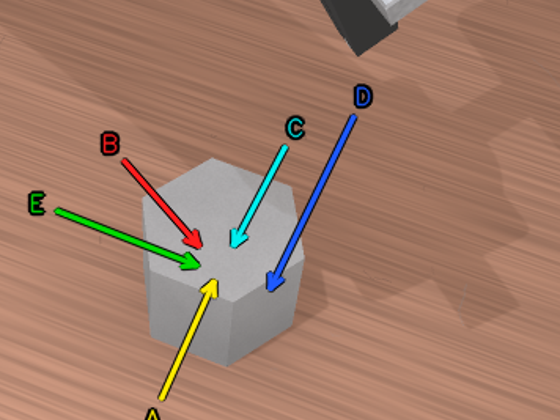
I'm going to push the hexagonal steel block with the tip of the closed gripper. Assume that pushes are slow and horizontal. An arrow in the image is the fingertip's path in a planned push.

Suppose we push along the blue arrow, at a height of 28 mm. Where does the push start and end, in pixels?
From (353, 116) to (270, 288)

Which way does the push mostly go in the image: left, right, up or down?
down

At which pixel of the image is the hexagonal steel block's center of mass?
(219, 263)

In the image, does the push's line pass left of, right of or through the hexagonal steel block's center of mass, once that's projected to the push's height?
Right of it

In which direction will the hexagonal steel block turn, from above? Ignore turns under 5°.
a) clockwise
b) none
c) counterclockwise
a
